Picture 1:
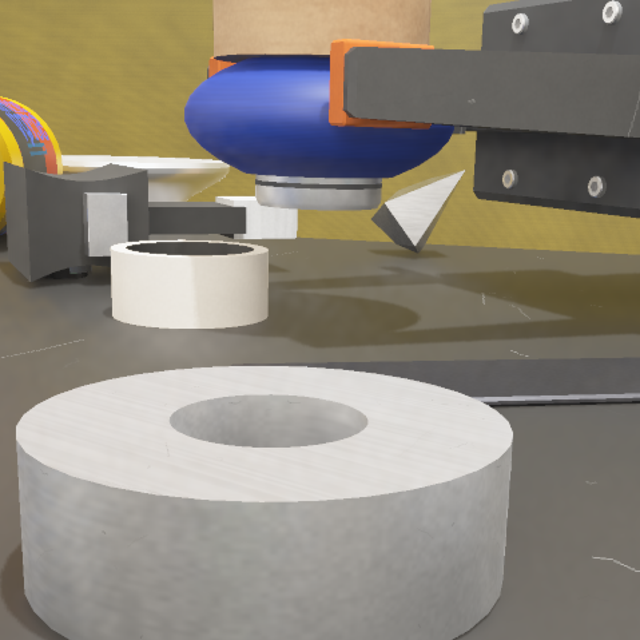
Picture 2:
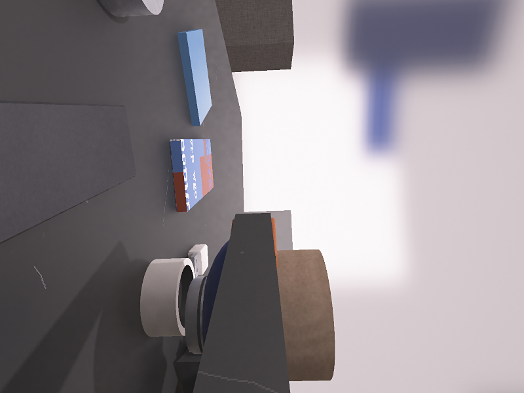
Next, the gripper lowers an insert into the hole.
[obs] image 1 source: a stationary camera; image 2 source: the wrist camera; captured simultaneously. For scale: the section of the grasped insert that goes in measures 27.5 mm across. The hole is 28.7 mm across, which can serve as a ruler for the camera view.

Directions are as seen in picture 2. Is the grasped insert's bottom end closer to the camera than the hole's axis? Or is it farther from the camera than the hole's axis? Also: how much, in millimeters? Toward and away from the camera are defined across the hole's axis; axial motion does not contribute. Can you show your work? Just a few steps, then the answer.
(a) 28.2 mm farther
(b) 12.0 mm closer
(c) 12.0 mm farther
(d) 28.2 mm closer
Picture 2: tip at [194, 313], hole at [187, 295]
Picture 1: tip at [318, 205], hole at [190, 248]
Let g be the gap along the axis, d the offset away from picture 2's camera, and s the offset downward in picture 2
s ≈ 7.4 mm
In picture 2 it looks 2.9 mm out along the axis: 0.97 g + 0.26 d - 0.01 s = 2.9
In picture 1 it looks 27.8 mm across the axis (right is positive): -0.85 d + 0.52 s = 27.8
Solving: g = 10.6 mm, d = -28.2 mm
Answer: d
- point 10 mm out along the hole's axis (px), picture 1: [190, 203]
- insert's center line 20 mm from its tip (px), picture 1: [320, 111]
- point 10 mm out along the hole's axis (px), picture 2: [207, 294]
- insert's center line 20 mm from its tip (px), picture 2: [246, 312]
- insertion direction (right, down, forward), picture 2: [-1.00, 0.04, 0.03]
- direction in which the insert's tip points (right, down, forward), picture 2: [-1.00, 0.04, 0.03]
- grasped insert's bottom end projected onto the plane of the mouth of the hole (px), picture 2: [166, 314]
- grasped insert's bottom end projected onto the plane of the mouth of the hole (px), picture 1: [317, 254]
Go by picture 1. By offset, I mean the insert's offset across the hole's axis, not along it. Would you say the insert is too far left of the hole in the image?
No
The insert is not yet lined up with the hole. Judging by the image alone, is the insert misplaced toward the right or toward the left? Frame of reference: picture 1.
Toward the right
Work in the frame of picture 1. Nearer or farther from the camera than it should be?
nearer
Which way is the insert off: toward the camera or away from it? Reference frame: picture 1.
Toward the camera, 6.6 mm.
